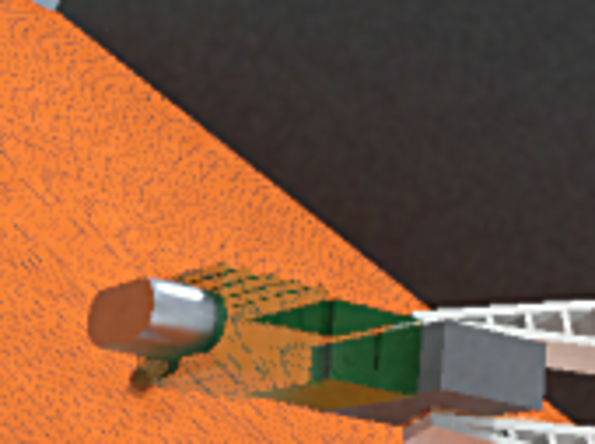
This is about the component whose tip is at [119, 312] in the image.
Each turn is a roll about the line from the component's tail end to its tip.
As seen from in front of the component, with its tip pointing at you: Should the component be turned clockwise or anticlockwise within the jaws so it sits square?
anticlockwise
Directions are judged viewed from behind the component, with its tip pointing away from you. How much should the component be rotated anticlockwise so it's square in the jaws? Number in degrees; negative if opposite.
-17
